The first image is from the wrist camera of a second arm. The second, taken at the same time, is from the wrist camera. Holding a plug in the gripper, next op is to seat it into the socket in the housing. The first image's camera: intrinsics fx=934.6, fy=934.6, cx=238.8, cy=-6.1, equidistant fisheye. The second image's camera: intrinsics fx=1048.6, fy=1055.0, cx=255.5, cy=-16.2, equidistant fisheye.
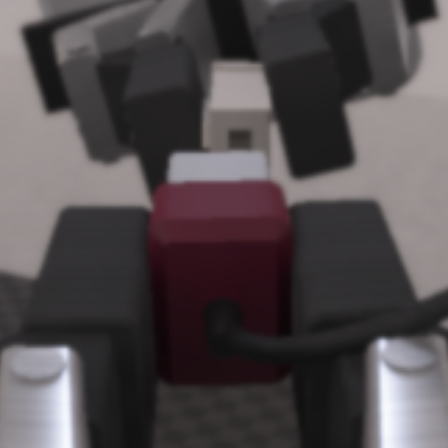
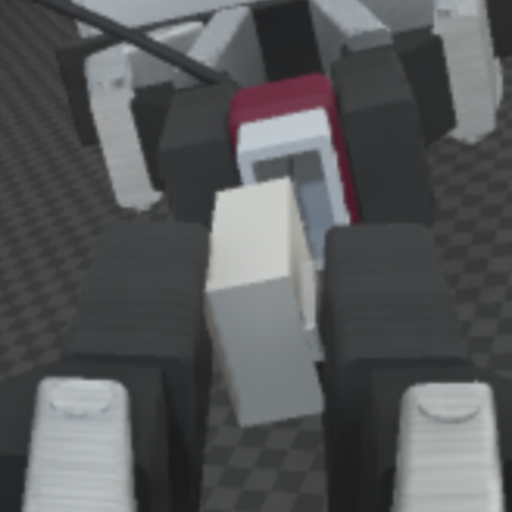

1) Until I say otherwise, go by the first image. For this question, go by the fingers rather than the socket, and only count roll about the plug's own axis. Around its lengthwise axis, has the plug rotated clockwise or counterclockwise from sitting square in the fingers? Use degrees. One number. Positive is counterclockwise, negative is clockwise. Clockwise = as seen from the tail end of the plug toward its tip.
14.4
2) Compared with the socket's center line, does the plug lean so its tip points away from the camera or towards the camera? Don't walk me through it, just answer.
towards
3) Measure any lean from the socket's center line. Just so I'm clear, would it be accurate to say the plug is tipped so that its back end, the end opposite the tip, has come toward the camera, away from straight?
No
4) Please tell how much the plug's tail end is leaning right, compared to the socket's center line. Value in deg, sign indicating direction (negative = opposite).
1.4
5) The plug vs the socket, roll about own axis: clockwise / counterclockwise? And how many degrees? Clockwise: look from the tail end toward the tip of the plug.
counterclockwise, 1.5°
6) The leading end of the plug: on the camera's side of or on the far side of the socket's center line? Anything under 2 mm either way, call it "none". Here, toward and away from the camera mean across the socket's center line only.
camera's side
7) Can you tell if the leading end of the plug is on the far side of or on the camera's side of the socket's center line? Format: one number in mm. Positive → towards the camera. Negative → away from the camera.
2.7
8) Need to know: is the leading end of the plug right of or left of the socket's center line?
right
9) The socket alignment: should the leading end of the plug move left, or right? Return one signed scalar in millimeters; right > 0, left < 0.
-3.2
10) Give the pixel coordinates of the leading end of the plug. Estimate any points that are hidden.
(240, 159)
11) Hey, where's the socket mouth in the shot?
(219, 219)
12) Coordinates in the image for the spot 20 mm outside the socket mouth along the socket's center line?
(218, 161)
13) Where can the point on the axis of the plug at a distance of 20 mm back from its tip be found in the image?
(239, 118)
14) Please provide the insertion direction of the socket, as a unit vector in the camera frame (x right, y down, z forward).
[0.03, 0.21, -0.98]
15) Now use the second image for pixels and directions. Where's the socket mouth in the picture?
(297, 209)
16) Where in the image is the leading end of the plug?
(268, 239)
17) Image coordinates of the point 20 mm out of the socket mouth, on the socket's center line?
(301, 281)
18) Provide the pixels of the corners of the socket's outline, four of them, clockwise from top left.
(250, 162), (319, 148), (342, 254), (276, 267)
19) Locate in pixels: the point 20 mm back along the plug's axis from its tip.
(264, 332)
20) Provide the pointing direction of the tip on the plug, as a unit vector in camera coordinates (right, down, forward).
[0.03, -0.25, 0.97]
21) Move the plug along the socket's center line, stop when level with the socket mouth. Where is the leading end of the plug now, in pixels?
(269, 194)
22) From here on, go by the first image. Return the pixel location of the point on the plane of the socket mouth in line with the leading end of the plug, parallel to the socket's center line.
(243, 198)
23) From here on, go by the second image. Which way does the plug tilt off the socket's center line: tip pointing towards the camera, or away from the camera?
towards
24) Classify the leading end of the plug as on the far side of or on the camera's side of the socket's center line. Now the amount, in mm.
camera's side, 2.2 mm
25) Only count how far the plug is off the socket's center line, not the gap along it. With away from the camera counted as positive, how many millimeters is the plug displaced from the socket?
-2.2 mm
